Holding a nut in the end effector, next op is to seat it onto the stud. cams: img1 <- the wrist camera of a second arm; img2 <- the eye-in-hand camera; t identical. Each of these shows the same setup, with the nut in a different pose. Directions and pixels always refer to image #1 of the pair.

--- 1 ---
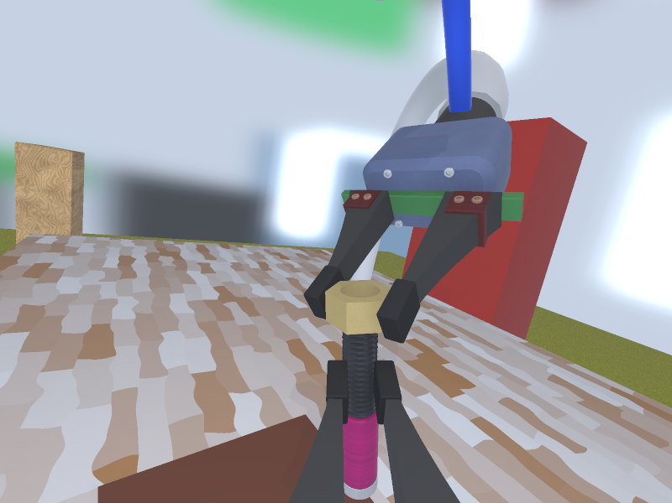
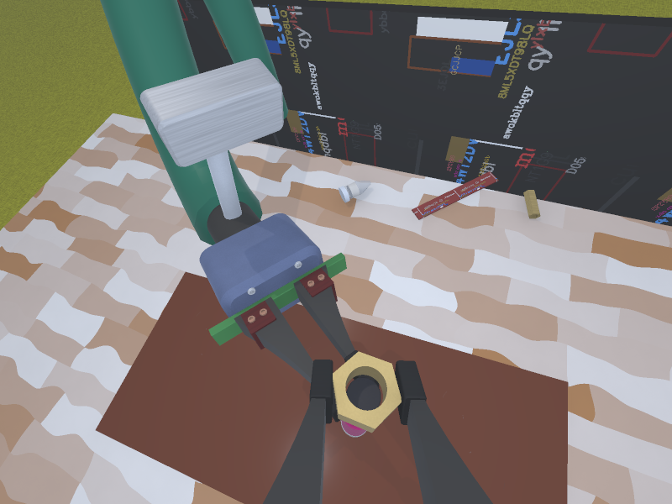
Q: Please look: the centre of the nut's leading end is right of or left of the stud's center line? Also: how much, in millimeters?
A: left, 0.1 mm

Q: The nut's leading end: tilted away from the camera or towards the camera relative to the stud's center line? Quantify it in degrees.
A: away, 0.6°

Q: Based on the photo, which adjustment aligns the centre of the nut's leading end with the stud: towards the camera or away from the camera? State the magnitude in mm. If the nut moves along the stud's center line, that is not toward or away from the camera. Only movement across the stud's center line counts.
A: away, 0.1 mm
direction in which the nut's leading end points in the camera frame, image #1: [0.01, 0.97, 0.24]
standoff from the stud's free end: 0.6 mm

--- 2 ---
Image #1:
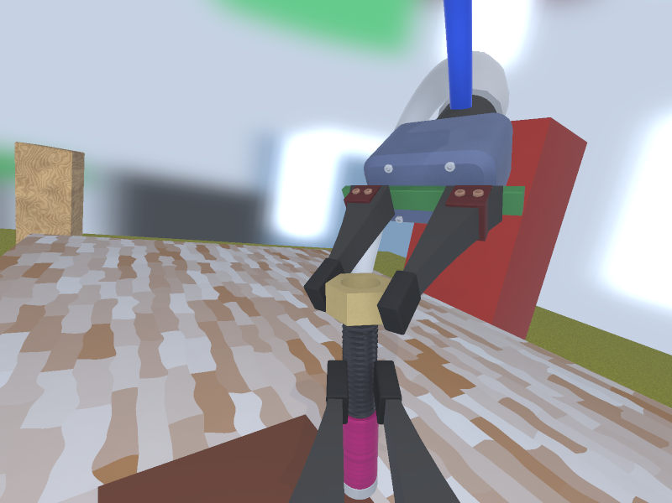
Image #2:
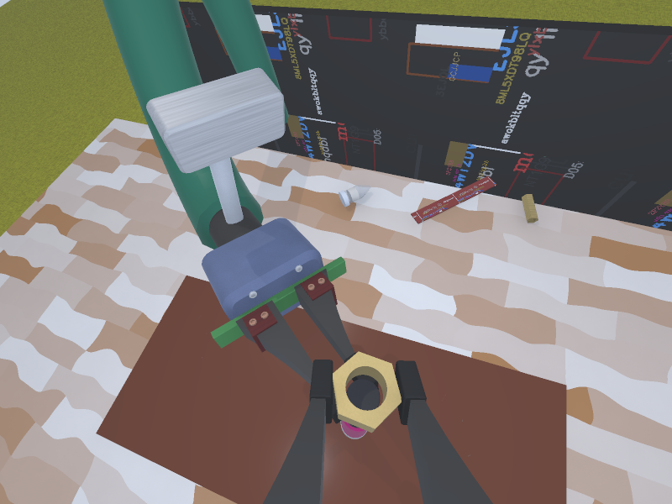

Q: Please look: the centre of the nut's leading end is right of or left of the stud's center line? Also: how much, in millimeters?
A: 0.0 mm

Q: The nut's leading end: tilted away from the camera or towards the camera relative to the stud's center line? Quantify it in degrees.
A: 0.0°

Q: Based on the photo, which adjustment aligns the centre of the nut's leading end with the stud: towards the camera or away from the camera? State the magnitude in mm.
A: 0.0 mm
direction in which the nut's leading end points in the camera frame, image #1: [0.01, 0.97, 0.23]
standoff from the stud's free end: 4.1 mm

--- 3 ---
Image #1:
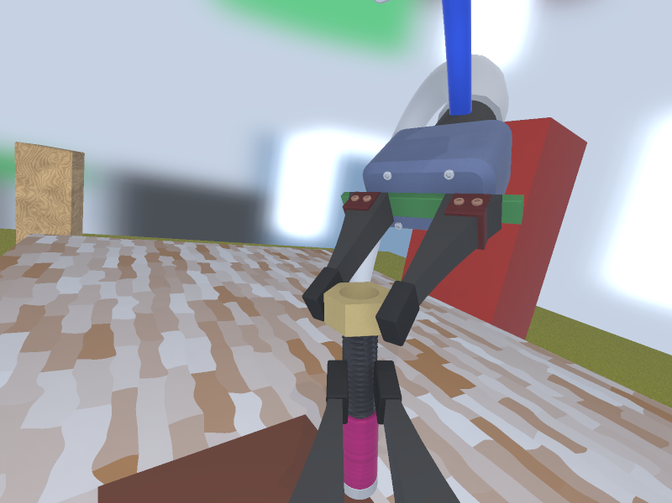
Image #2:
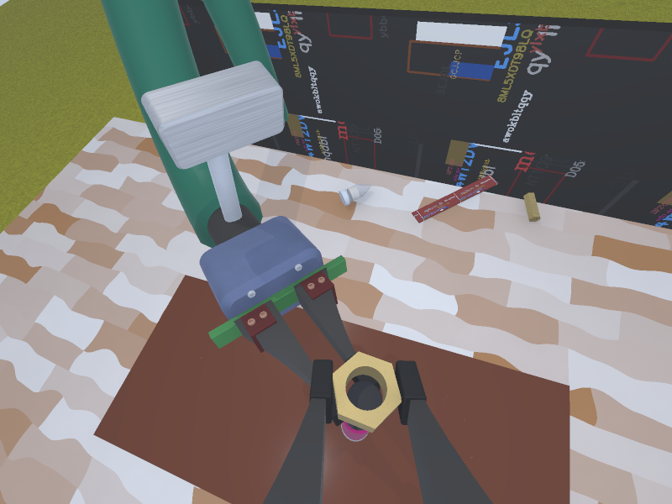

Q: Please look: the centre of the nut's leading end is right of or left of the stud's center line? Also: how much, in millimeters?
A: left, 0.6 mm

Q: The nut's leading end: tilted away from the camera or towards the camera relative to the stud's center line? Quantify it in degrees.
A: 0.0°

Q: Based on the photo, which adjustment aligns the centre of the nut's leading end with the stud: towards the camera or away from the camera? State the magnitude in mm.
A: away, 1.5 mm
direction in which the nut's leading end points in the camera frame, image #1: [0.01, 0.97, 0.23]
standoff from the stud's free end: 0.2 mm

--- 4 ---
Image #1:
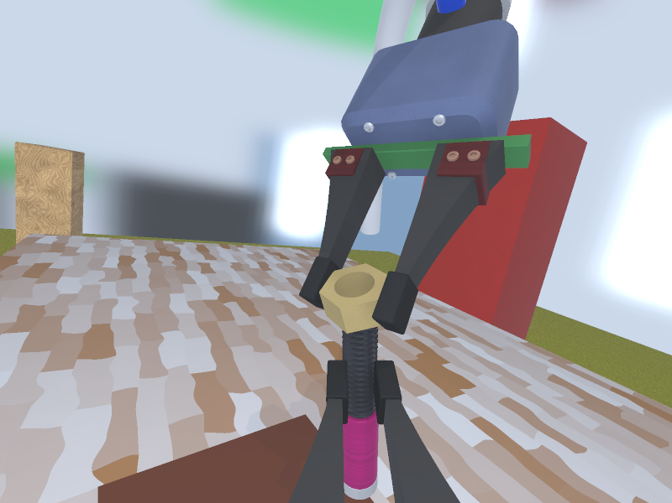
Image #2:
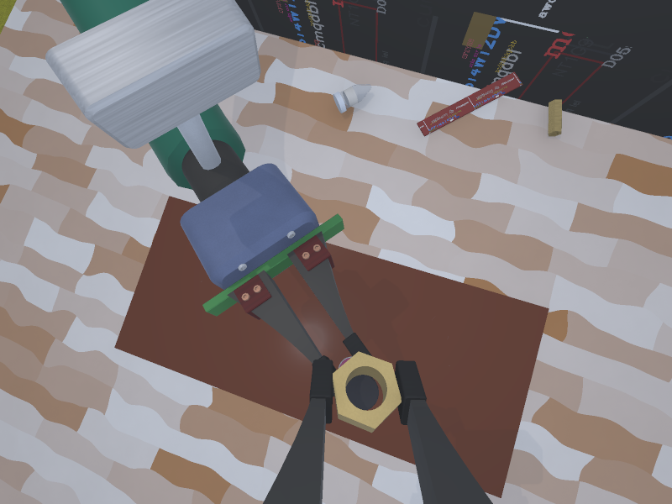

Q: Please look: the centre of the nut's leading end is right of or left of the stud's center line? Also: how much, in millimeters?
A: left, 0.2 mm

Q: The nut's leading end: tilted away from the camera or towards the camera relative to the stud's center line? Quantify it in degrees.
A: away, 18.8°

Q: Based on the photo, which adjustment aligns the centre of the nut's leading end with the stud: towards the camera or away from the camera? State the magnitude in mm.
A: towards, 0.1 mm
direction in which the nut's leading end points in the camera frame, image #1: [0.21, 0.84, 0.50]
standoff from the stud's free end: 5.6 mm
